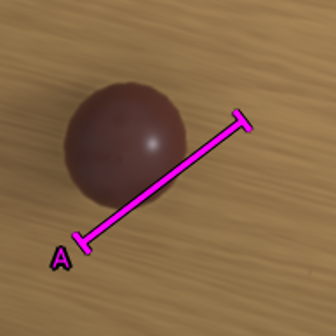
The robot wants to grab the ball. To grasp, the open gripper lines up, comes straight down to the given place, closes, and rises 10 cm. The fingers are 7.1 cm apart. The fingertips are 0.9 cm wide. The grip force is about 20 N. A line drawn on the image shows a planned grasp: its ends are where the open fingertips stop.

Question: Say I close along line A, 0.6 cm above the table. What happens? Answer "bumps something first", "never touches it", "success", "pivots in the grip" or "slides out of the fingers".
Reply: slides out of the fingers
